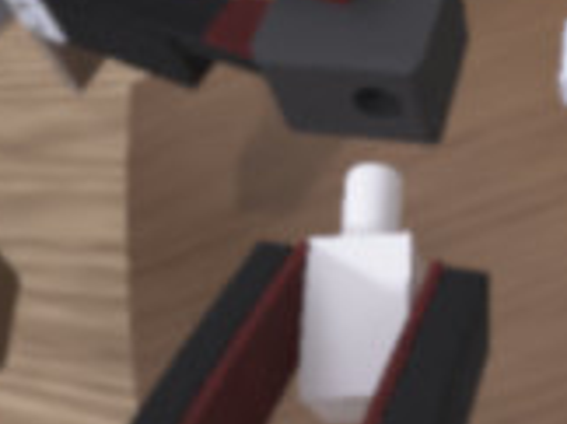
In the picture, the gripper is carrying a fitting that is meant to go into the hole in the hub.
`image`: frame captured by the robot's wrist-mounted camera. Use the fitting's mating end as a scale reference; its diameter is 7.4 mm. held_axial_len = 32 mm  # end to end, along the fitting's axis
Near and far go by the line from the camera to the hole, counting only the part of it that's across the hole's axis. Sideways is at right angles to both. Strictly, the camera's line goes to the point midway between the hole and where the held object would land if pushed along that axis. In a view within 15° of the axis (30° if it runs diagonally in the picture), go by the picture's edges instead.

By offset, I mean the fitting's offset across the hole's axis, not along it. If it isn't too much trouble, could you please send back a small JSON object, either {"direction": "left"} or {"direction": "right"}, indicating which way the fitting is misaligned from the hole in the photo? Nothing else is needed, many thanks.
{"direction": "right"}
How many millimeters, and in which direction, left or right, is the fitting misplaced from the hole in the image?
2.7 mm, right
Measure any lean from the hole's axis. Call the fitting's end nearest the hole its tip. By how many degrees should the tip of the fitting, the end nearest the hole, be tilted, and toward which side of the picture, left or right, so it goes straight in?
10° to the right
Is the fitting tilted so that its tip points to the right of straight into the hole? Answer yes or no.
no
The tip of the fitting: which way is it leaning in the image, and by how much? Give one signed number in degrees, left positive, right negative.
10°
